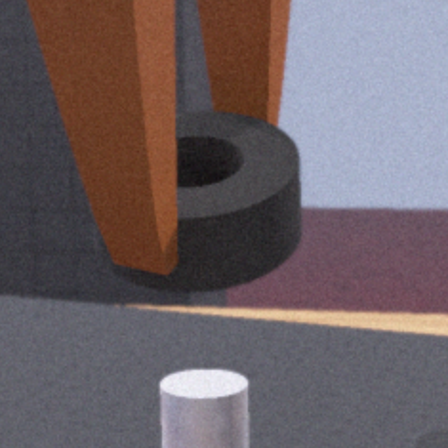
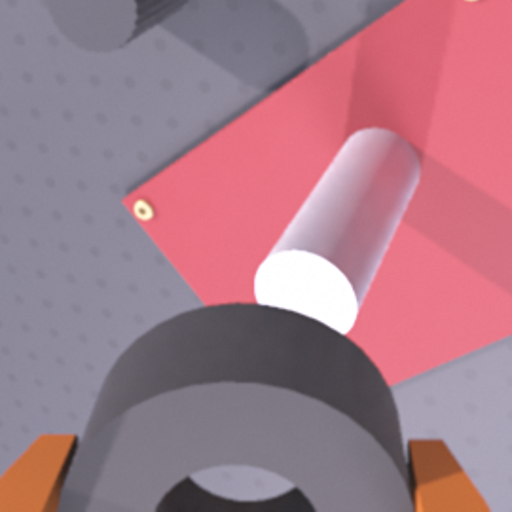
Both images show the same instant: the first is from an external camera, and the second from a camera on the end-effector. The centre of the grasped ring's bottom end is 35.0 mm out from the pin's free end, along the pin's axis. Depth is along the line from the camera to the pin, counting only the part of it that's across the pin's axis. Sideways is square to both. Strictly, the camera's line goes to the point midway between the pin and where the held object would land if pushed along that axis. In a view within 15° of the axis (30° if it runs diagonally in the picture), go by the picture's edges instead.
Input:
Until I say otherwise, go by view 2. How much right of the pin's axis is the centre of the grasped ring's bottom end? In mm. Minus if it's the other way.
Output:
2.8

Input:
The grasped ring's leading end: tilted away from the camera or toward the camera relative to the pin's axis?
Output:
Away
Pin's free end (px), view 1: (204, 383)
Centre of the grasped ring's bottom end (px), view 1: (198, 233)
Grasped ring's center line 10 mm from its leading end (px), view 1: (195, 193)
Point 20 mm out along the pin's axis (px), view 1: (201, 295)
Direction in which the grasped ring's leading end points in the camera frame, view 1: [0.08, 0.86, 0.50]
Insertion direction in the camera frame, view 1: [0.03, 0.99, 0.17]
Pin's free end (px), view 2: (304, 297)
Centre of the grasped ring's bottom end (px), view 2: (246, 438)
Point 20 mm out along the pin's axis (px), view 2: (262, 370)
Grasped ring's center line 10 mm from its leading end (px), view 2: (241, 490)
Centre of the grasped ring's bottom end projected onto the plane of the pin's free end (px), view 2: (323, 295)
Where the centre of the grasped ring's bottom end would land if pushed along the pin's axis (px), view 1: (202, 389)
